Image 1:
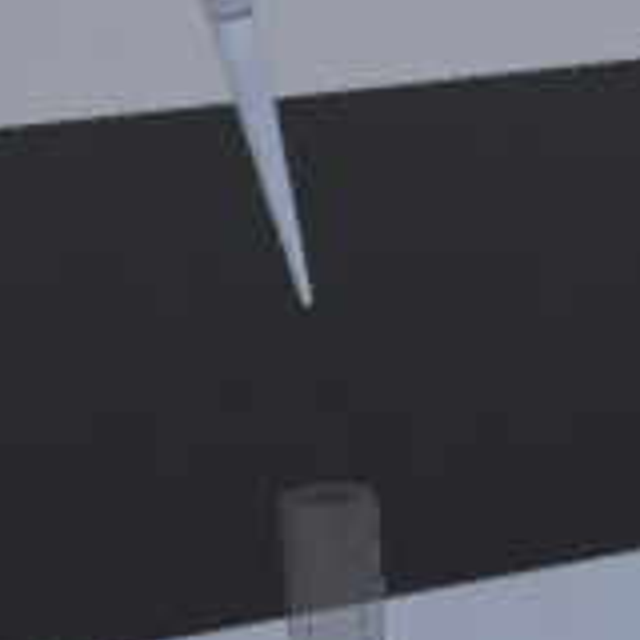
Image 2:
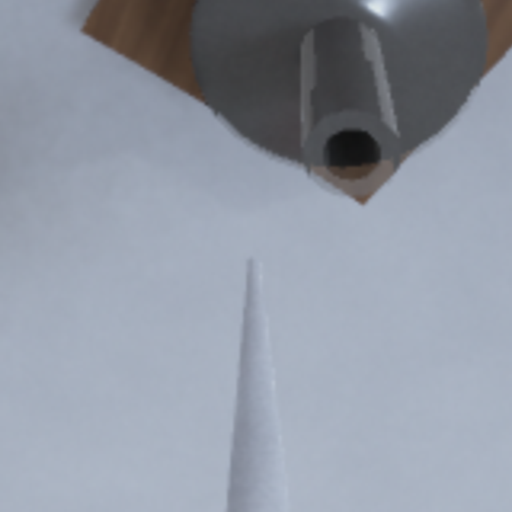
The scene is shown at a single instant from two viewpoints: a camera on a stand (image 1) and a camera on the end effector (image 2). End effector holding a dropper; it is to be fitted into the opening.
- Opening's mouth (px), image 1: [328, 496]
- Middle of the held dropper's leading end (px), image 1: [307, 303]
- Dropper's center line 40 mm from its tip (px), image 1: [235, 27]
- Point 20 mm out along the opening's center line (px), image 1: [319, 357]
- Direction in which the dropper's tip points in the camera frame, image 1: [0.19, 0.93, 0.32]
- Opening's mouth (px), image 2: [351, 154]
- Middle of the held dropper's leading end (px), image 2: [254, 261]
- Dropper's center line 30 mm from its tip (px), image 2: [257, 458]
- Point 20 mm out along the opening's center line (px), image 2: [359, 222]
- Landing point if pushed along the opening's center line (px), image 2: [259, 171]
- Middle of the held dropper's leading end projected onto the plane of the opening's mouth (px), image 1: [318, 474]
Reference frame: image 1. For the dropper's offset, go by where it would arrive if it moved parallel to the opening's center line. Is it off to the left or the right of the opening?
left
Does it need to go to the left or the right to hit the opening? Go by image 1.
right
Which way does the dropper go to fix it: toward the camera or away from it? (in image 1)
Toward the camera, 12.6 mm.
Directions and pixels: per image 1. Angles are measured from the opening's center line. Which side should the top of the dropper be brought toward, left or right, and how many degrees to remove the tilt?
Right, 11°
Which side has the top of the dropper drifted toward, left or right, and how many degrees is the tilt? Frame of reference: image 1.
Left, 11°
